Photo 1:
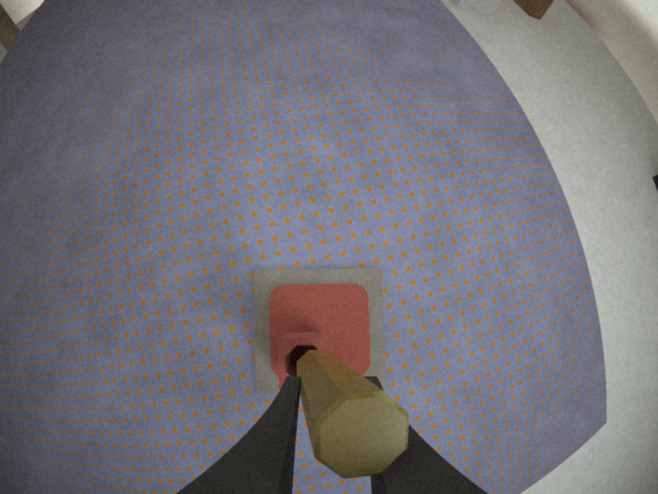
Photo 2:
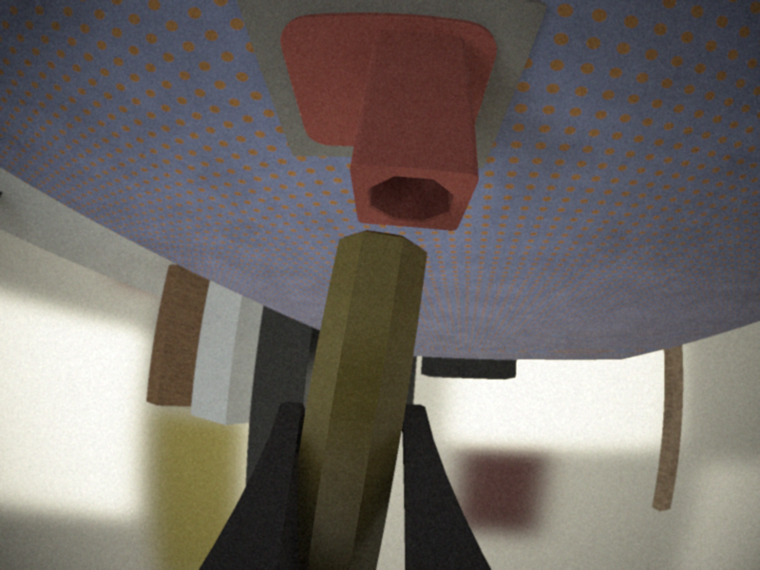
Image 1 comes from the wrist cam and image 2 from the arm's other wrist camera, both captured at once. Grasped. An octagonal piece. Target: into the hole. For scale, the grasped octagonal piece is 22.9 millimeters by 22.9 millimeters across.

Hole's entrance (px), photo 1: (305, 364)
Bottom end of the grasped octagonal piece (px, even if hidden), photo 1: (317, 369)
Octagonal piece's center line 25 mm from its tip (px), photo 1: (323, 378)
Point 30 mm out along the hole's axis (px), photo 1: (305, 373)
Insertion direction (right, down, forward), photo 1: [-0.09, 0.20, 0.98]
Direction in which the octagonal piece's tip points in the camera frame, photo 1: [-0.16, 0.20, 0.97]
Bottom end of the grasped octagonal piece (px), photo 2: (383, 248)
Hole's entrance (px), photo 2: (410, 201)
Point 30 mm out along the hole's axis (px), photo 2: (404, 302)
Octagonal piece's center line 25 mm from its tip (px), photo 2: (367, 340)
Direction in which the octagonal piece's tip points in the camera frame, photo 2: [0.16, -0.96, 0.25]
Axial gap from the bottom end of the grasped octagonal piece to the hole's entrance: 16 mm
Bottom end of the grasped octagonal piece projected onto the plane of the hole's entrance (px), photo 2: (388, 198)
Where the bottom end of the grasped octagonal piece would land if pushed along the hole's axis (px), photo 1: (316, 365)
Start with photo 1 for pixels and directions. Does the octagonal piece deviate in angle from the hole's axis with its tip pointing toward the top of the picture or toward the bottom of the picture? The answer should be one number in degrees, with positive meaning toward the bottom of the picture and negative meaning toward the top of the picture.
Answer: 0.0
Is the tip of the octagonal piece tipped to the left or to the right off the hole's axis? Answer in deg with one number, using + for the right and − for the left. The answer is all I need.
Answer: -4.2
